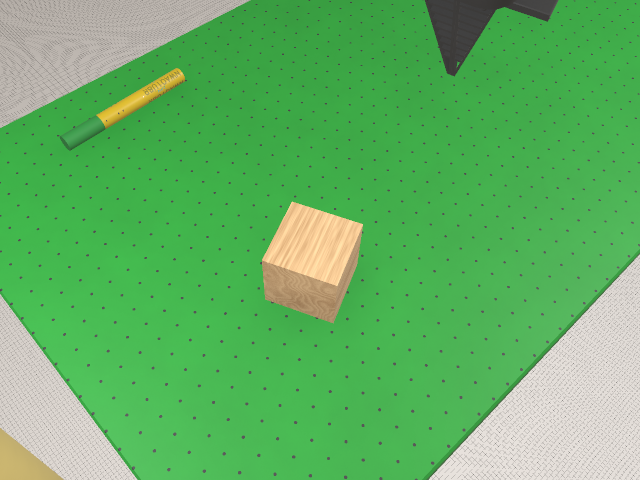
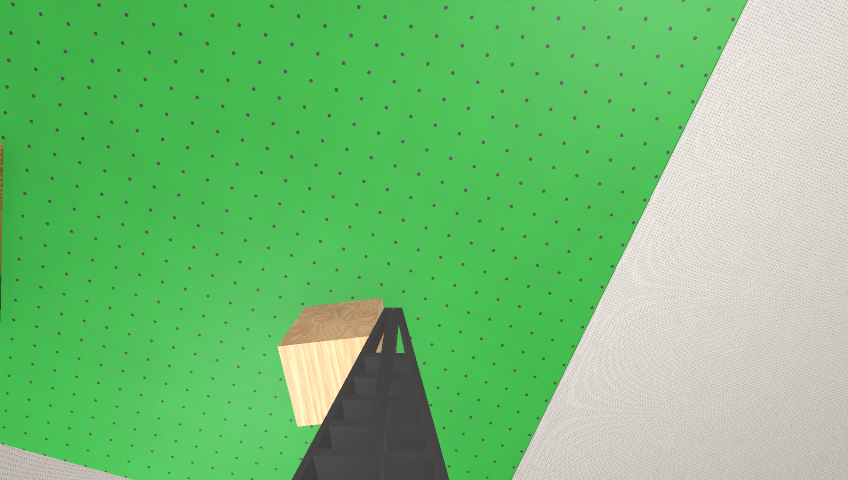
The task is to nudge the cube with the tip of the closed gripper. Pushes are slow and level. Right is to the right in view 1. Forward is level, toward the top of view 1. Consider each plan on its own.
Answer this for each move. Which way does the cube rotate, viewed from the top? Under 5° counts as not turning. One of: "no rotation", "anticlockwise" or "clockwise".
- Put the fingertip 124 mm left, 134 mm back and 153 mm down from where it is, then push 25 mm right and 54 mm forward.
no rotation
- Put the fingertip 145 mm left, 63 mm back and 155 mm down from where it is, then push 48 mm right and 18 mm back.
anticlockwise
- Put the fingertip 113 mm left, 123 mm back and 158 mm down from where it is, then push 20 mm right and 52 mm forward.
no rotation
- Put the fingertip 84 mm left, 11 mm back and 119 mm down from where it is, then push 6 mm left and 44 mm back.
no rotation
